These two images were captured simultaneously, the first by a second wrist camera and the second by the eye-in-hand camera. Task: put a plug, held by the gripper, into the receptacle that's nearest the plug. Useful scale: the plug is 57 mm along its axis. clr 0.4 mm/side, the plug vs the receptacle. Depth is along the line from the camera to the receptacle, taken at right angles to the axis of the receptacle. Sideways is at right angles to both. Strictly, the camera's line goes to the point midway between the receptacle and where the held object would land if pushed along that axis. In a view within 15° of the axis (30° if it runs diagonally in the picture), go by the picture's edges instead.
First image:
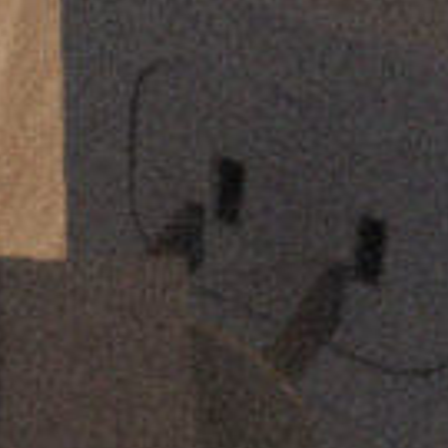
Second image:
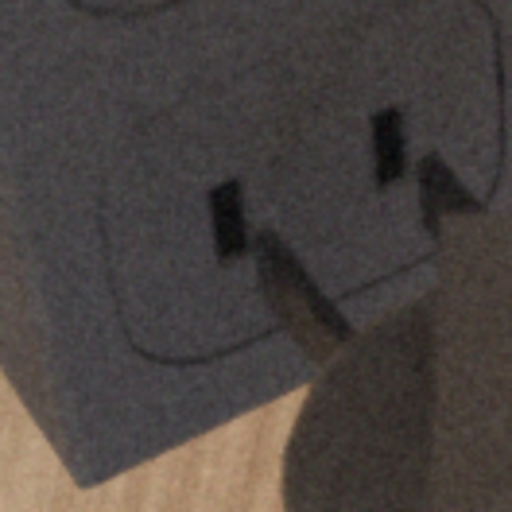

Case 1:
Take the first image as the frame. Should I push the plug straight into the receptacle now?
Yes. It's lined up and straight, so slide it straight in.
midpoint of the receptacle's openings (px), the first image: [296, 222]
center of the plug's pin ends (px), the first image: [268, 257]
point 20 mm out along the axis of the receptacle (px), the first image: [168, 384]
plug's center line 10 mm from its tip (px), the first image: [204, 338]
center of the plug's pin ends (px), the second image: [345, 222]
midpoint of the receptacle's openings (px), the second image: [312, 185]
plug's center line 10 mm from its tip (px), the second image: [421, 313]
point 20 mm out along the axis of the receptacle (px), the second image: [464, 369]
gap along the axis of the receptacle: 4.4 mm
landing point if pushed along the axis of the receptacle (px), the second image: [313, 183]
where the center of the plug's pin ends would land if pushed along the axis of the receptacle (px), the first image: [295, 223]
